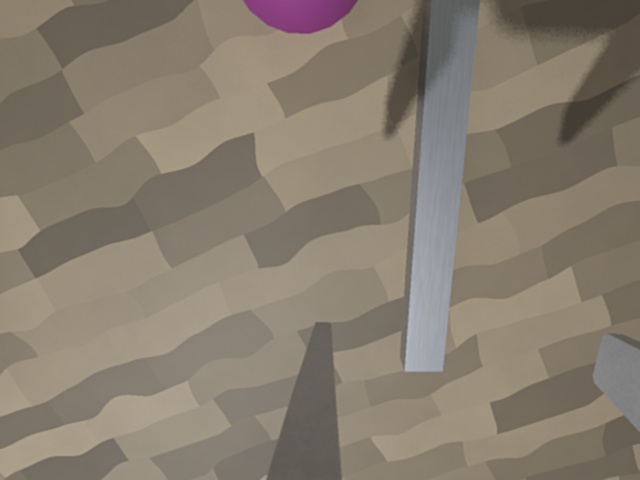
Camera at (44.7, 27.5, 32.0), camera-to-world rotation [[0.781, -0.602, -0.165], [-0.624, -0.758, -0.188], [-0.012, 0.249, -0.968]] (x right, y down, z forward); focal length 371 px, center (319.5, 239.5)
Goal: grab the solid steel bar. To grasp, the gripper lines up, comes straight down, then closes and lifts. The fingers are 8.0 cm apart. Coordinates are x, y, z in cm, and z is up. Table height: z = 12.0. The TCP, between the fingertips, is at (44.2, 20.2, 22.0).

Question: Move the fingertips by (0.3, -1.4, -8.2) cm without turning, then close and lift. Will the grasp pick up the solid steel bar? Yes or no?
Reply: No

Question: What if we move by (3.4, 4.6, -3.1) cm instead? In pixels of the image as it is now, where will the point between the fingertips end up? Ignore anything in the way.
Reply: (440, 153)

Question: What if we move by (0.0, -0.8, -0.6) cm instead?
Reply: (469, 357)

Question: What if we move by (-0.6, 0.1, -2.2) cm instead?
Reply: (425, 325)

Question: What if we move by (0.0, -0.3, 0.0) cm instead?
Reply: (469, 358)

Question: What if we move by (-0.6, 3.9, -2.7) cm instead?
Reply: (360, 242)

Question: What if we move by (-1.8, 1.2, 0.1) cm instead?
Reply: (391, 357)

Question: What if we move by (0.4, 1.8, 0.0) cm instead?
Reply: (440, 299)

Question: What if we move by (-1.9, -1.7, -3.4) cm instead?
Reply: (415, 361)
